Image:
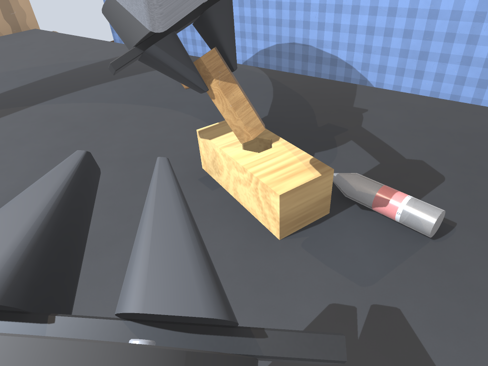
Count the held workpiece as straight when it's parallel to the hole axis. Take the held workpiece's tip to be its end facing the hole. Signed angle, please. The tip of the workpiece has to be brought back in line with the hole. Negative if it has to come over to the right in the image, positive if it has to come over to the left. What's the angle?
29°
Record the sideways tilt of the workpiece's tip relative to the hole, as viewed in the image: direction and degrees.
Right, 29°
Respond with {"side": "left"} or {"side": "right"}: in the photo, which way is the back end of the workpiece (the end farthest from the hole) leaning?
{"side": "left"}
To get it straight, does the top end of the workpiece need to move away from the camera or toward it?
Toward
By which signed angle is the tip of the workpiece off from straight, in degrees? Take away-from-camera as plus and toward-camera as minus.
-11°
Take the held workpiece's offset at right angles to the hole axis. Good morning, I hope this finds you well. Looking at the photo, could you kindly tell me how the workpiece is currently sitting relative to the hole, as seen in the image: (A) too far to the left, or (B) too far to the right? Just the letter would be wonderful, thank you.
A
